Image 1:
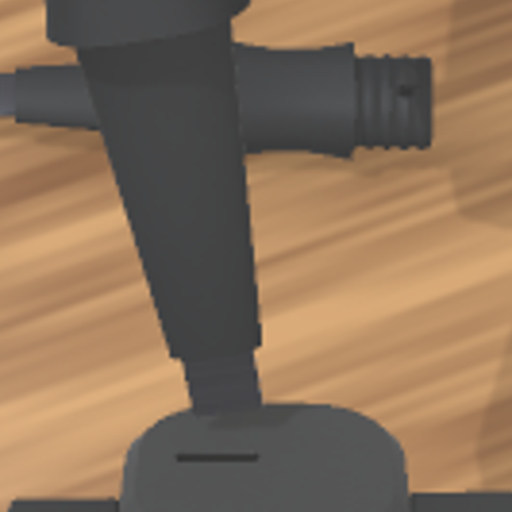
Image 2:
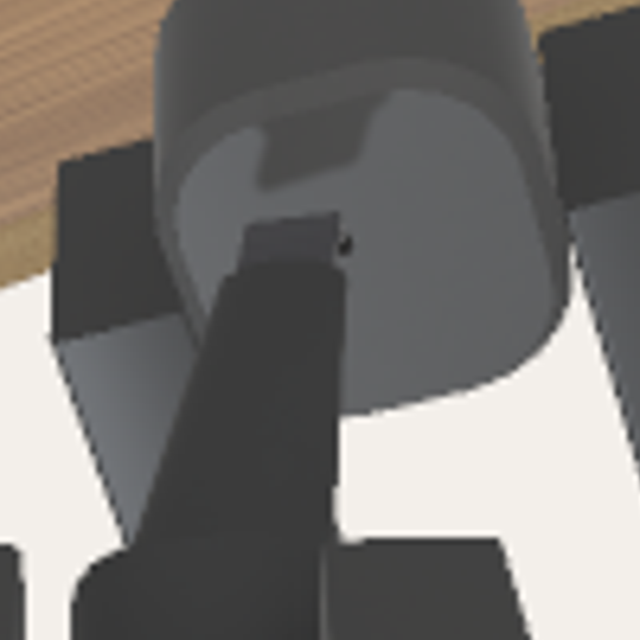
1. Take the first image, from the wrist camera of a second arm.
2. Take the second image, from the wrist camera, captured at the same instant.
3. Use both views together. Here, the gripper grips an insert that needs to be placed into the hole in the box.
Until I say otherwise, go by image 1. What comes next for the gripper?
Tilt the insert's tail end 8.8 degrees right, pivoting on its tip. Shift the insert 1.0 mm left and 3.7 mm to the near side. Then push it straight in.

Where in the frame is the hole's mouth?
[217, 457]

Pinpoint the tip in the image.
[228, 410]

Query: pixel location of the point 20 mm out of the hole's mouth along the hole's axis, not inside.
[209, 216]

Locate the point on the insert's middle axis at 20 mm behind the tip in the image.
[180, 172]

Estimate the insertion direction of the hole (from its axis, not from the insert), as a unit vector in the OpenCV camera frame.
[-0.01, 0.83, 0.55]

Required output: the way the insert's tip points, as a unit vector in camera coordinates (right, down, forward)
[0.15, 0.82, 0.55]

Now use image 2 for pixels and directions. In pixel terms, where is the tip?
[294, 223]

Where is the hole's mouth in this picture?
[296, 255]

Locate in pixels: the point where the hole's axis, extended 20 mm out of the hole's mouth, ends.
[306, 481]

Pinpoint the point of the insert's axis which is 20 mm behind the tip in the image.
[247, 463]

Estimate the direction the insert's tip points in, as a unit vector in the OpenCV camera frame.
[0.13, -0.74, 0.66]

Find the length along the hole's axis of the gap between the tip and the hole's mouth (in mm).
2.2

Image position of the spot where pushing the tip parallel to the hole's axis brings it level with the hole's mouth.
[293, 200]

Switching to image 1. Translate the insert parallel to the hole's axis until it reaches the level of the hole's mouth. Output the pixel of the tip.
[229, 435]

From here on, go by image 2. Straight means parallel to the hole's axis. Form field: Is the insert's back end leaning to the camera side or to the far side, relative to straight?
The back end leans 2.1° to the far side.

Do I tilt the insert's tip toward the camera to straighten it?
No.
